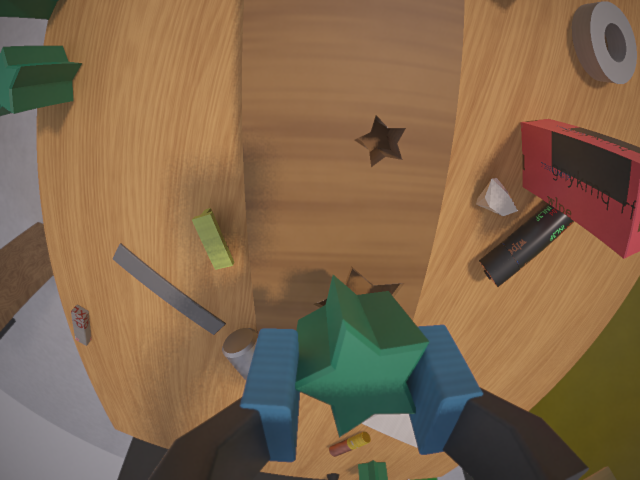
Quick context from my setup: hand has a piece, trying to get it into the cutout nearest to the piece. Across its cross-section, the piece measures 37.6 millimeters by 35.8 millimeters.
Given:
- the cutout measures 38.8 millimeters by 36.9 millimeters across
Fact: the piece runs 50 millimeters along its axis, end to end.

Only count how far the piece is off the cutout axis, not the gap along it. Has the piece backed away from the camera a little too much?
No
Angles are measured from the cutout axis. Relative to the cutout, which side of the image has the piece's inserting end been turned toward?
Left
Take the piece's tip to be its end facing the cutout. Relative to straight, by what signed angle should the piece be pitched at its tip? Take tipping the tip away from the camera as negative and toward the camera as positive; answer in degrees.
+21°
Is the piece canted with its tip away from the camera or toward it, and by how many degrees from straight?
Tip away from the camera, 21°
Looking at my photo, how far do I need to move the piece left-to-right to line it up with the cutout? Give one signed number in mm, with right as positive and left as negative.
+6.8 mm
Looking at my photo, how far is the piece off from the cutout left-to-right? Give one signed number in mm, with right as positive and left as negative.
-6.8 mm
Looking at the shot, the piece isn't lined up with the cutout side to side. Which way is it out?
Left
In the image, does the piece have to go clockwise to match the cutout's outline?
Yes.
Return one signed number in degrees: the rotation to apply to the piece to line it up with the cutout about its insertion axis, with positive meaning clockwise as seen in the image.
2
